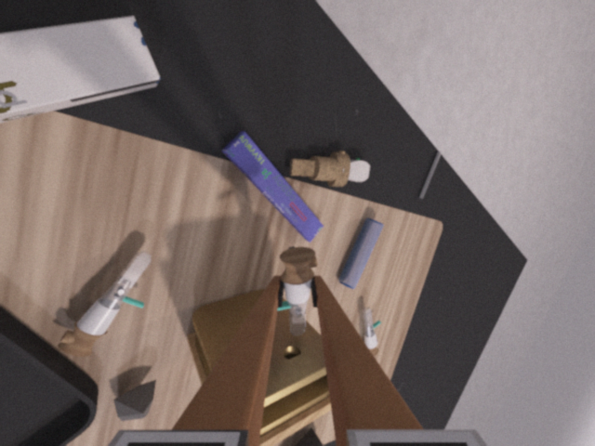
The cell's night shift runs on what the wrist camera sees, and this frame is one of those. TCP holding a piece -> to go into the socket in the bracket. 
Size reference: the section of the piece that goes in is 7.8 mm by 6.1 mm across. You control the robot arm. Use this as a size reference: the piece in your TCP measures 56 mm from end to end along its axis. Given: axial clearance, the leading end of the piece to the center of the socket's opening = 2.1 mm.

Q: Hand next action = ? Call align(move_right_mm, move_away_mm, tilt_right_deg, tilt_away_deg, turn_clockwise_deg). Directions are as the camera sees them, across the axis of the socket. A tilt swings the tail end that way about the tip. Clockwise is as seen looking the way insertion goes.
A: align(-2.6, -12.1, 1, 20, -17)
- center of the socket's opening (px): (292, 353)
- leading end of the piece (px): (297, 332)
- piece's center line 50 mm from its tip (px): (297, 265)
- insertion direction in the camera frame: [-0.01, 0.96, 0.29]
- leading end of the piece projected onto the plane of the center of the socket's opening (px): (297, 336)
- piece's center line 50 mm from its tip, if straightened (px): (299, 243)
